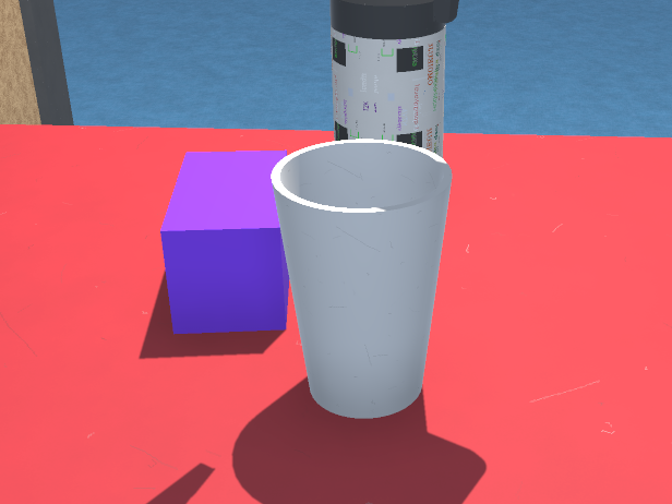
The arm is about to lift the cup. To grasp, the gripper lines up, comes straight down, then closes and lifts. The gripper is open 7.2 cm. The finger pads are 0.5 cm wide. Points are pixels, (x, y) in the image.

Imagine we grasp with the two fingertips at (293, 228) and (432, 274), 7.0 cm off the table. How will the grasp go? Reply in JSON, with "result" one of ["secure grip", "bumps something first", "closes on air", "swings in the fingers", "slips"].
{"result": "bumps something first"}
